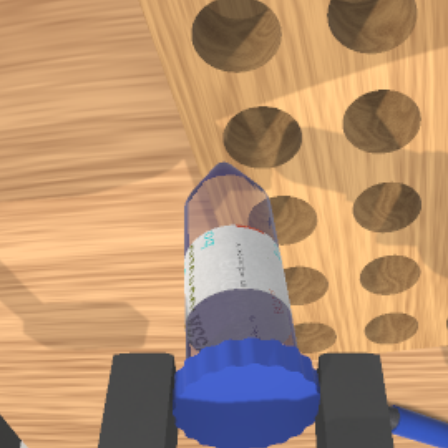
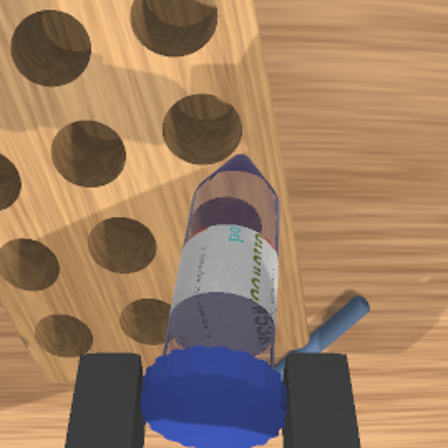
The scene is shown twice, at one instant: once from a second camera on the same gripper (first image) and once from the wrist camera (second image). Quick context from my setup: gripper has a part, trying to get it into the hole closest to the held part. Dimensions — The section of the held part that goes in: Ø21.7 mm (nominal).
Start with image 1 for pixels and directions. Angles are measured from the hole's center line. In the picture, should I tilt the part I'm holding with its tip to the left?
No

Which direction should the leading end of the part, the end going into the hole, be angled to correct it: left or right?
right

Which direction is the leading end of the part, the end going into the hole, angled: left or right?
left

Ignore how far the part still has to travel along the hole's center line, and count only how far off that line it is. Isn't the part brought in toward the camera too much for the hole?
Yes

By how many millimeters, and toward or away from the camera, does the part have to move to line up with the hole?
1.6 mm away from the camera.

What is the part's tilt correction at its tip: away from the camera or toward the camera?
The tip needs 7.4° toward the camera.

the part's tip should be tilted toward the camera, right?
yes

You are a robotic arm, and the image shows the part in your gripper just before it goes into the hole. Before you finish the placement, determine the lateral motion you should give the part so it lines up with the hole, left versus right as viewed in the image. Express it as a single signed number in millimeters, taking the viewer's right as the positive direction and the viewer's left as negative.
+11.0 mm

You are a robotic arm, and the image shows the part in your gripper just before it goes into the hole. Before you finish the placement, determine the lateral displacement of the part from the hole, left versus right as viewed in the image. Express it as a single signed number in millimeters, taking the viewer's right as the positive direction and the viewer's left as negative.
-11.0 mm
